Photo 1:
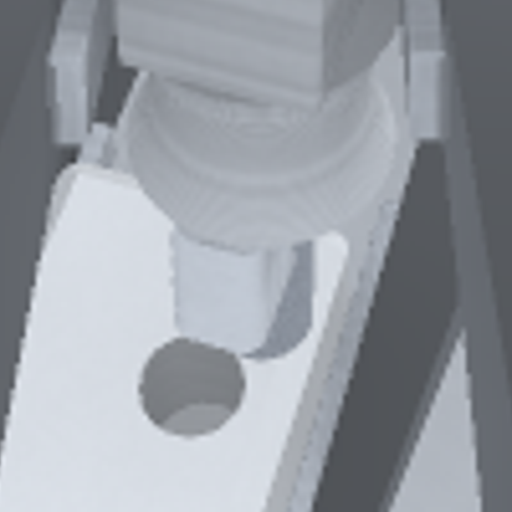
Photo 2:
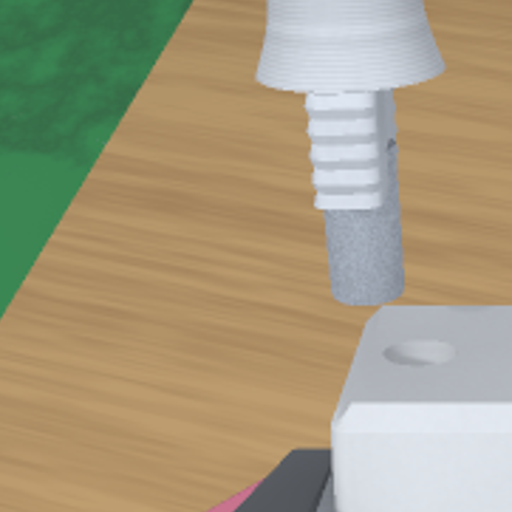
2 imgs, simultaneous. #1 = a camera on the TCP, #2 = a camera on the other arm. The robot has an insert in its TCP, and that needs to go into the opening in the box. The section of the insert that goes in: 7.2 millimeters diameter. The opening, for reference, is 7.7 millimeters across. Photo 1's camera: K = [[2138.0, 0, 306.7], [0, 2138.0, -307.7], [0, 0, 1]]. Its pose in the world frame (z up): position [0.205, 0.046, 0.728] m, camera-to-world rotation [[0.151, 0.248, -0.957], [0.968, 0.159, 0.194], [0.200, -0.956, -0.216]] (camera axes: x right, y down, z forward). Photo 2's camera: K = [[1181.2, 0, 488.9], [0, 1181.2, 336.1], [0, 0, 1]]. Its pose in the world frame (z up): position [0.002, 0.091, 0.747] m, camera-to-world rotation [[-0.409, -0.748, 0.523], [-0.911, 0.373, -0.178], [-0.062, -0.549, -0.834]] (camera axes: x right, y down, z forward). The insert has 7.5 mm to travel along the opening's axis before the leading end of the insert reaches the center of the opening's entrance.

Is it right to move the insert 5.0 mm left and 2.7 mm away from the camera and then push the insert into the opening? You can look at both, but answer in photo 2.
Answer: Not yet. That move goes the wrong way. Swing the insert's tail end 6° away from the camera, pivoting on its tip. Move the insert 5.0 mm right and 2.7 mm away from the camera. Then slide it straight in.
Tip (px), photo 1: [261, 316]
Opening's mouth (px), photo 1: [192, 385]
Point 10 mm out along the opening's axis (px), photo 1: [181, 323]
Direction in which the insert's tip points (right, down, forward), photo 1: [-0.01, 0.74, 0.68]
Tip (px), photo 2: [368, 292]
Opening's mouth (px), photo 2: [420, 352]
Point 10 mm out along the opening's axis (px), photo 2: [417, 258]
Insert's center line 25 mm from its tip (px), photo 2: [348, 34]
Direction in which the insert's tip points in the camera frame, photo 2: [0.03, 0.91, 0.42]
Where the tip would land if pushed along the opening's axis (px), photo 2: [371, 363]
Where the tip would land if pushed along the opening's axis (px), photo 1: [267, 362]
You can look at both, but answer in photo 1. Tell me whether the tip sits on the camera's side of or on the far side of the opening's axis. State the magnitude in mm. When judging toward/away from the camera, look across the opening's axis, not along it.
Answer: Far side, 0.7 mm
